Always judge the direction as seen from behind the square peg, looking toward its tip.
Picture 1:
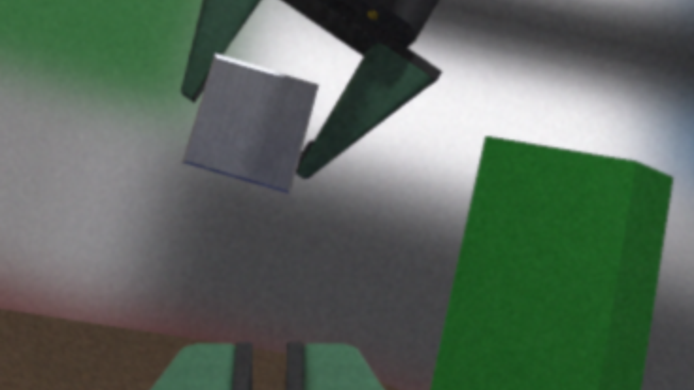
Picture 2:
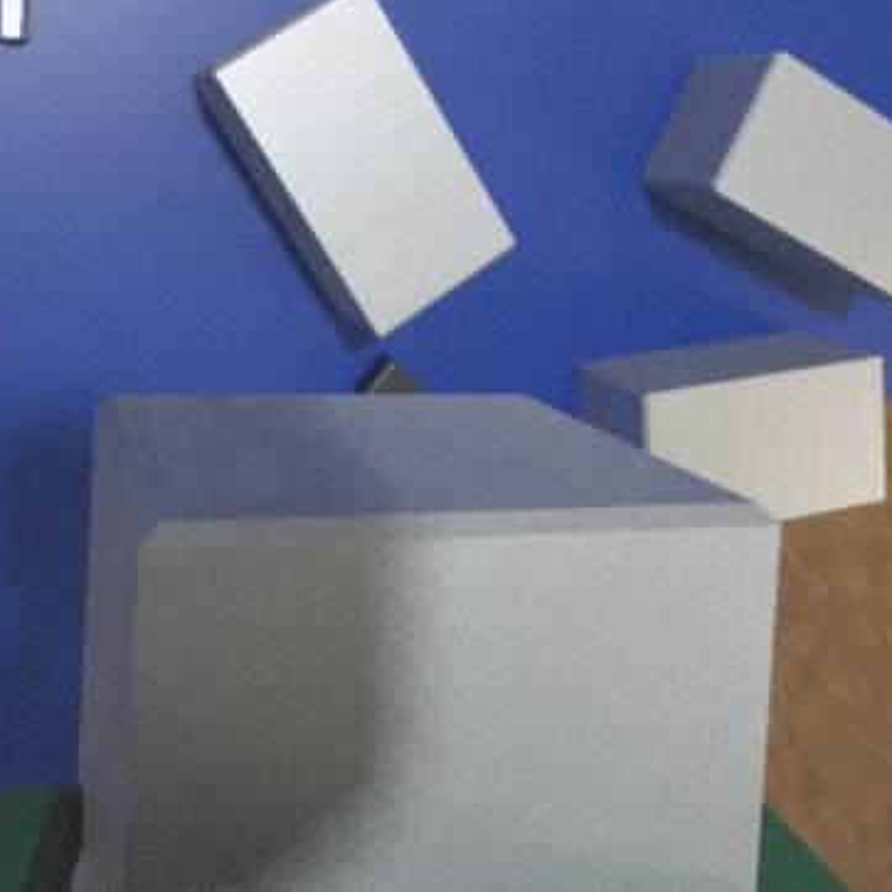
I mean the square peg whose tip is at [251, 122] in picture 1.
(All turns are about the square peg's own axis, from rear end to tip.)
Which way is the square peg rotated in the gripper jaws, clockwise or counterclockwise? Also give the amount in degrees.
18° clockwise
